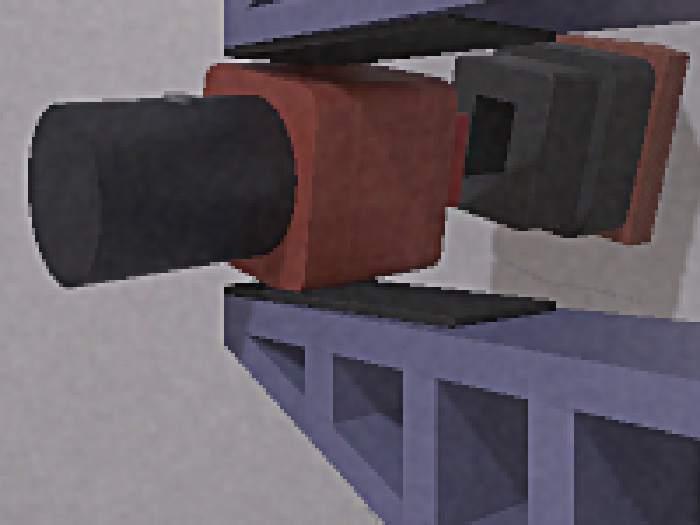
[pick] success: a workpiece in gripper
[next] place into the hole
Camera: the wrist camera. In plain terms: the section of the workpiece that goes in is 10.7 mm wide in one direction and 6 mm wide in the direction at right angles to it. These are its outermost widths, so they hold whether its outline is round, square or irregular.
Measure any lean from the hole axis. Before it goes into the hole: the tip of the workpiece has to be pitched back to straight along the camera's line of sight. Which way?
Away from the lens
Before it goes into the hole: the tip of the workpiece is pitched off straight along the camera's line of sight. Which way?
Toward the lens
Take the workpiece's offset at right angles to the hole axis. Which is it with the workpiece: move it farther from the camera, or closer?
Move it farther from the camera, 4 mm.
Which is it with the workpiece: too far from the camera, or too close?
Too close to the camera, 4 mm.
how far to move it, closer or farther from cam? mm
farther, 4 mm
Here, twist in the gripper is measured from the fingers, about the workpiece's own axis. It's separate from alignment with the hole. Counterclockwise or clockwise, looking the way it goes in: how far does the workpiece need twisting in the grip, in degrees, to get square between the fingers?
counterclockwise, 13 degrees
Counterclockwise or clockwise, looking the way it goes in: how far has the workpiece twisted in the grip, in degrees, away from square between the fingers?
clockwise, 13 degrees
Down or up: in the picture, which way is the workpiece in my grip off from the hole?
down
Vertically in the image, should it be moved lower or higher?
Higher
